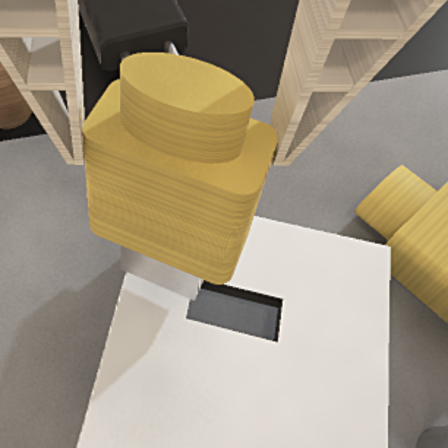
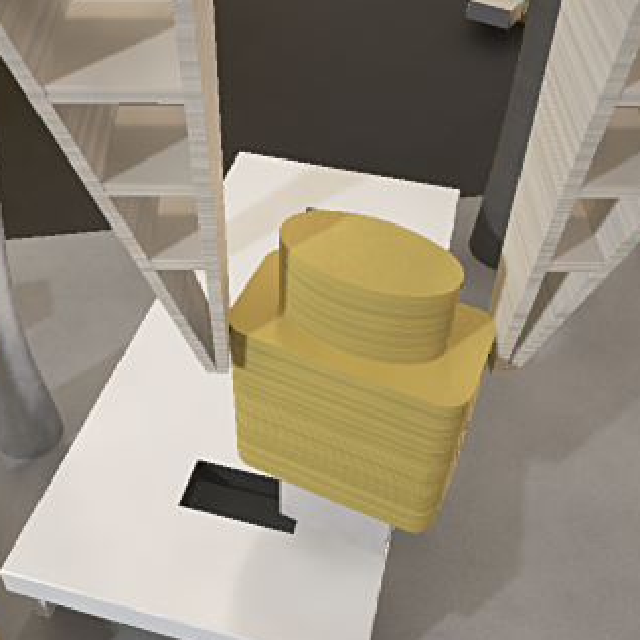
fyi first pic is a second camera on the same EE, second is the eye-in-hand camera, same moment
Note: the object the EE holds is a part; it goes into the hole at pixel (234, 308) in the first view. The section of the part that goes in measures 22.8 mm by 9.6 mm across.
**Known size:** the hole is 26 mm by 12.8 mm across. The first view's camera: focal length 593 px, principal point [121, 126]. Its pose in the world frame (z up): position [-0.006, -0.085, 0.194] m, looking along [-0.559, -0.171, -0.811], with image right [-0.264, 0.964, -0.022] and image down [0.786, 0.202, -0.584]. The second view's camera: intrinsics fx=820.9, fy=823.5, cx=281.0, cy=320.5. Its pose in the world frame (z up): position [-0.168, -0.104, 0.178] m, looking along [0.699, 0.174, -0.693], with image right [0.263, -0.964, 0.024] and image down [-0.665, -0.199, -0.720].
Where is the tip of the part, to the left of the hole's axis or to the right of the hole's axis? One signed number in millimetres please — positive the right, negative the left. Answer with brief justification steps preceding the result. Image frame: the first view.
Lower end at [163, 271], hole at [234, 308]
Gap along the axis ≈ 6.0 mm
Pushed straight in, it lands at [162, 279]
Its miss has a component of 76.9 px to the left
Scale that way ≈ 3.5 px/mm
Offset = 76.9 / 3.5 = 22.0 mm
Answer: -22.0
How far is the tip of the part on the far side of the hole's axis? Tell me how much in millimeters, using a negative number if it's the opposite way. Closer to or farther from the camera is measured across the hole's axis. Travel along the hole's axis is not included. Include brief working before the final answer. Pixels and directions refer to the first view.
The first view: lower end at [163, 271], hole at [234, 308]
The second view: lower end at [339, 516], hole at [243, 495]
Let g be the gap along the axis, d the offset away from the first view's camera, and s the offset to the right in the first view
s ≈ -22.0 mm
In the first view it looks 1.0 mm out along the axis: 0.35 g + 0.92 d + 0.16 s = 1.0
In the second view it looks -4.7 mm out along the axis: 0.56 g - 0.78 d + 0.28 s = -4.7
Solving: g = 6.2 mm, d = 2.6 mm
Answer: +2.6
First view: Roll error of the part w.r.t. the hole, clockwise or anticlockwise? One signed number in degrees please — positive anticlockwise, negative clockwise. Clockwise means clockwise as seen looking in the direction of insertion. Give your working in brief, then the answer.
Across its lower end, its midline runs from [129, 257] to [198, 286]
Matched to the hole, that would run from [127, 262] to [200, 280]
So it's rolled about 10° clockwise
Answer: -10
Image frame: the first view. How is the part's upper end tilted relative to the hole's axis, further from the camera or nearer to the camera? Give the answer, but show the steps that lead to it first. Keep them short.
Lower end at [163, 271]
50 mm back along its center line: [175, 167]
If it were straight, that would be at [171, 183]
The difference has a component of 17.9 px further from the camera
At about 3.87 px/mm, that's 17.9 / 3.87 = 4.6 mm
Its upper end leans asin(4.6 / 50) = 5° that way, so its lower end points nearer to the camera
Answer: Further
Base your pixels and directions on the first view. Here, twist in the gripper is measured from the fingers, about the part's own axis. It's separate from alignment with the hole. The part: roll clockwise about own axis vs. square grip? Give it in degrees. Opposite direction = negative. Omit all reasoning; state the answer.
+25
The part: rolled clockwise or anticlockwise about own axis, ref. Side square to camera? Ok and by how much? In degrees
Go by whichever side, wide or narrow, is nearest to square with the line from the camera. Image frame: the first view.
16° clockwise
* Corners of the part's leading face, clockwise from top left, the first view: [135, 244], [204, 273], [193, 300], [122, 270]
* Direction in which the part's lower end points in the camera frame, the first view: [0.00, 0.66, 0.76]
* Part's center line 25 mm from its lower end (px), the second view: [346, 452]
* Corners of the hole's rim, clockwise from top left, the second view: [197, 459], [307, 486], [293, 534], [178, 505]
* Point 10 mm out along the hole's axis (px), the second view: [243, 468]
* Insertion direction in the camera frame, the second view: [-0.02, 0.72, 0.69]
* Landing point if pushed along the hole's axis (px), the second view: [337, 532]
